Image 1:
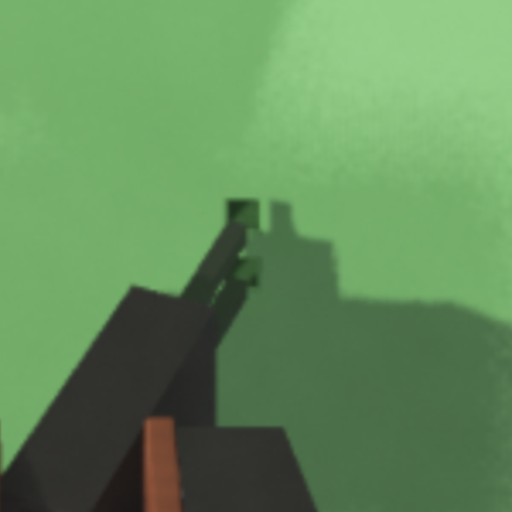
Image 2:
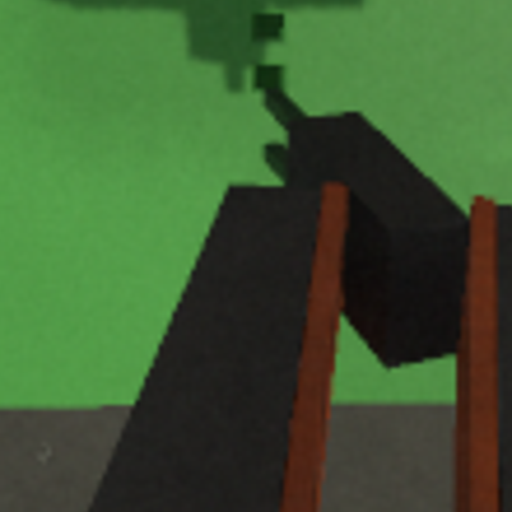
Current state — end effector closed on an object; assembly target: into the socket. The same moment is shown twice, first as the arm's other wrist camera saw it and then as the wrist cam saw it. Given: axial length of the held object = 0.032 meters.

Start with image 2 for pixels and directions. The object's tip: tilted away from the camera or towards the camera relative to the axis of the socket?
Away

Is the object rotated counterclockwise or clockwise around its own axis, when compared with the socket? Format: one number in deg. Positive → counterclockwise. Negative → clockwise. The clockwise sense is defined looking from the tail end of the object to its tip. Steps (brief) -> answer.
Across its tip, its midline runs from [262, 124] to [279, 122]
Matched to the socket, that would run from [262, 124] to [279, 122]
So it's rolled about 0°
=> 0

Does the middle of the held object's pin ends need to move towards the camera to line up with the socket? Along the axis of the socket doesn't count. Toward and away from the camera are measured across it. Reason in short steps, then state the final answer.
Image 2: tip at [271, 123], socket at [268, 53]
Image 1: tip at [238, 258], socket at [242, 245]
Let g be the gap along the axis, d the offset away from image 2's camera, and s the offset to the right in image 2
s ≈ 0.0 mm
In image 2 it looks 6.0 mm out along the axis: 0.47 g + 0.88 d = 6.0
In image 1 it looks 1.0 mm out along the axis: 0.51 g - 0.86 d + 0.08 s = 1.0
Solving: g = 7.1 mm, d = 3.0 mm
=> Yes

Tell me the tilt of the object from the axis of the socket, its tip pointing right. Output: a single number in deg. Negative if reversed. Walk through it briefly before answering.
Tip at [271, 123]
30 mm back along its center line: [415, 281]
If it were straight, that would be at [280, 339]
The difference has a component of 137.7 px right
At about 13.99 px/mm, that's 137.7 / 13.99 = 9.8 mm
Its tail end leans asin(9.8 / 30) = 19° that way, so its tip points left
=> -19

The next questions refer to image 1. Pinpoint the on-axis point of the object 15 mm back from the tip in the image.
[156, 390]

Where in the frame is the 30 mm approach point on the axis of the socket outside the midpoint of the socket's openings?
[225, 496]

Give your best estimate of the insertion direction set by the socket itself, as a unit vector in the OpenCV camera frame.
[0.12, -0.31, 0.94]

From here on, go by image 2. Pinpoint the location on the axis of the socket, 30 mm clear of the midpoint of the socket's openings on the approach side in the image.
[276, 247]

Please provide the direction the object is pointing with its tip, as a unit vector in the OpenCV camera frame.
[-0.43, -0.46, 0.78]

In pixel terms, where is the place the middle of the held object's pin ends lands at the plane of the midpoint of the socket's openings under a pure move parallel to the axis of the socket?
[269, 83]

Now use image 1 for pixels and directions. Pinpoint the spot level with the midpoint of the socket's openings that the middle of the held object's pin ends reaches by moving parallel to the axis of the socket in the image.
[241, 210]

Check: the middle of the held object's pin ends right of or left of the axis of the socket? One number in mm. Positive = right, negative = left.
-0.3
